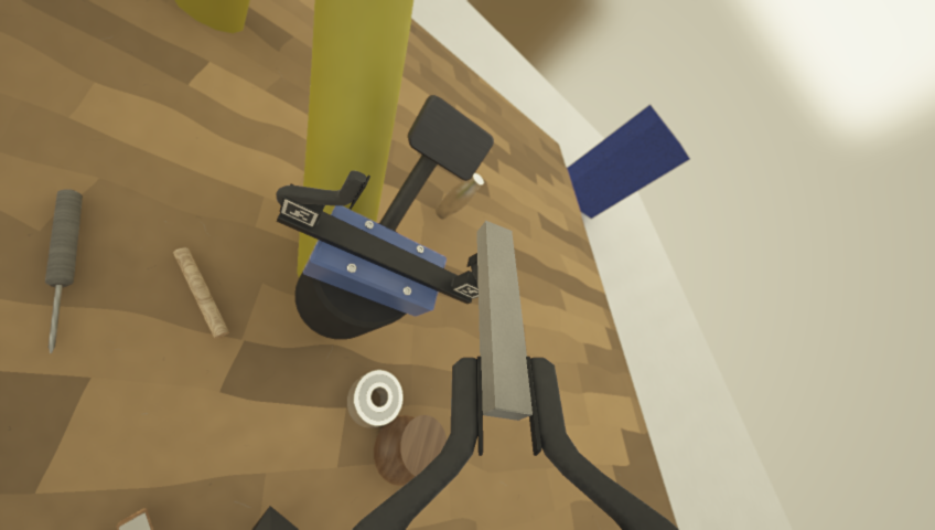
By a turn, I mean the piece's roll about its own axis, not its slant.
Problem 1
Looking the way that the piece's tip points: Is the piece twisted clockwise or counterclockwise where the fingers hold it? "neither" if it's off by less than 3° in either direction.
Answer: clockwise
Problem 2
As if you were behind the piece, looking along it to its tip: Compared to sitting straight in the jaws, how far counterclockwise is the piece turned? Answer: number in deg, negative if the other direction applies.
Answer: -28
